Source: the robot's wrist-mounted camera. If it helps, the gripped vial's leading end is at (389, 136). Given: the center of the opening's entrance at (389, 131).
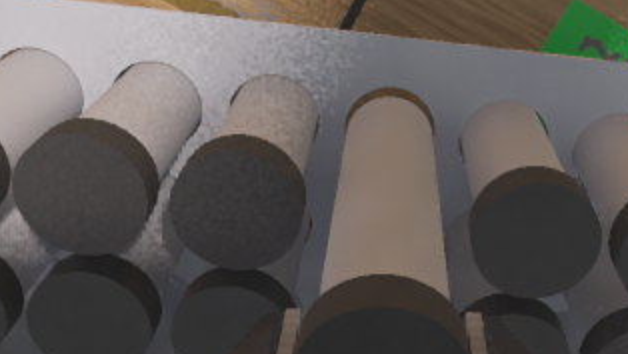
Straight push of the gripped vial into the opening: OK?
Yes. It's lined up and straight, so guide it straight in.
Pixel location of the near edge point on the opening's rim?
(390, 87)
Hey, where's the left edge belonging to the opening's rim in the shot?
(344, 130)
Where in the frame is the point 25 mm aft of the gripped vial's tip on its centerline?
(388, 181)
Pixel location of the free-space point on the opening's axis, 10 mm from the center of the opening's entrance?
(389, 146)
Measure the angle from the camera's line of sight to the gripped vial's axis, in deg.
20
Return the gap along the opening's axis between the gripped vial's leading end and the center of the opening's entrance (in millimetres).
5.1
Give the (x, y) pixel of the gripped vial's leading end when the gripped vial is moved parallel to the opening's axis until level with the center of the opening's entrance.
(389, 129)
